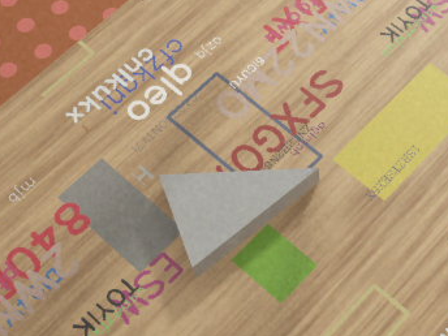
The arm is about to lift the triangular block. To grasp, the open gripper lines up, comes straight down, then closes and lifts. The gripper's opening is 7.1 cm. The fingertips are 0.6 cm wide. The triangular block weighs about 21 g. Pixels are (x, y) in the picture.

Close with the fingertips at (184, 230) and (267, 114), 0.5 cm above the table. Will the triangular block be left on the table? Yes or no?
Yes
